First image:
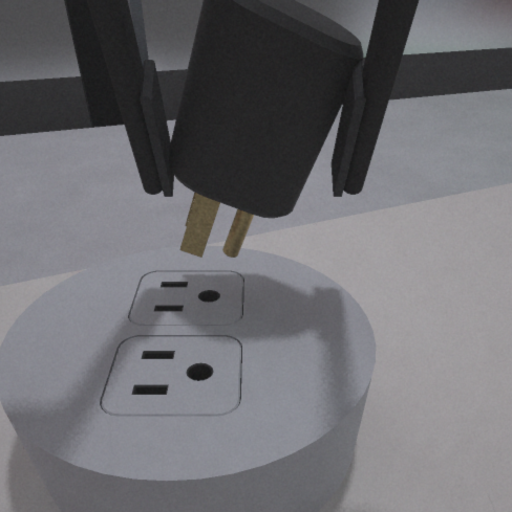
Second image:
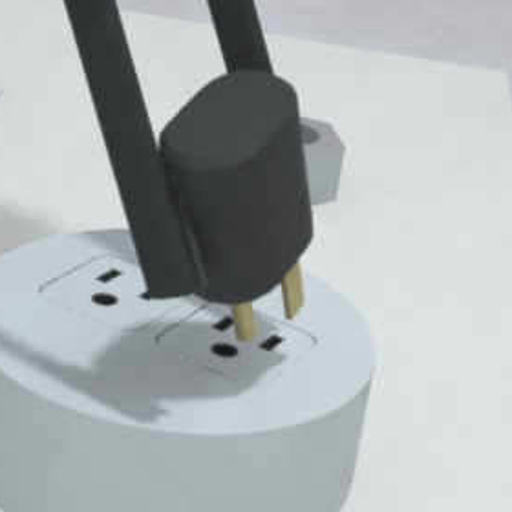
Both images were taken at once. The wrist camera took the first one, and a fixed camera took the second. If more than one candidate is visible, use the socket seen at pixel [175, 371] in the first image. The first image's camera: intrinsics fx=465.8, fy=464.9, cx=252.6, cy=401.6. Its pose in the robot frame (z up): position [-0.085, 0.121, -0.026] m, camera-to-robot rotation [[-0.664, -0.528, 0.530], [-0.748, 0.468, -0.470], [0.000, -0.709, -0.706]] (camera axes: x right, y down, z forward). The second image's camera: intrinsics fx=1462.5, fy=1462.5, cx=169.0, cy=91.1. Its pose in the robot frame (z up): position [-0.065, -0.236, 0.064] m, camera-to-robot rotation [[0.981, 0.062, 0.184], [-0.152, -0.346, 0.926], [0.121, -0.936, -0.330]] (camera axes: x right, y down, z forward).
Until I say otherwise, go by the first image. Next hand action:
Tilt the gripped charger's upper end 20° left and 8° away from the camera, pivoting on its tip. Shift the gripped charger 12.4 mm left and 40.1 mm towards the camera. Then push it straight in.
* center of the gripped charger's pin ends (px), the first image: (210, 246)
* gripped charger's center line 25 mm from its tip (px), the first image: (239, 162)
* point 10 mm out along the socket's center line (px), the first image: (170, 338)
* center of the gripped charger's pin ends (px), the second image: (259, 318)
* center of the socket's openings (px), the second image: (118, 291)
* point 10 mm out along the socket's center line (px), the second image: (123, 254)
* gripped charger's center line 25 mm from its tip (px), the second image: (246, 233)
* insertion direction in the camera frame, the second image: [-0.12, 0.94, 0.33]
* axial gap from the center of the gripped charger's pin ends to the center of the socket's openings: 11.4 mm
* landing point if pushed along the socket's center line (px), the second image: (252, 363)
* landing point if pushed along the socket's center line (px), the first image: (212, 282)

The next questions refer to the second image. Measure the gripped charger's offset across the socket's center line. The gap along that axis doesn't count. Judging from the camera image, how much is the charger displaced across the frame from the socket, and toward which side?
33.4 mm toward the right

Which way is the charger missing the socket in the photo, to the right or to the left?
It's missing it to the right.

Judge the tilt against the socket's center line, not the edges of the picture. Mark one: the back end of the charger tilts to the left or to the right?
left

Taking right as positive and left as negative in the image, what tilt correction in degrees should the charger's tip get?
-14°
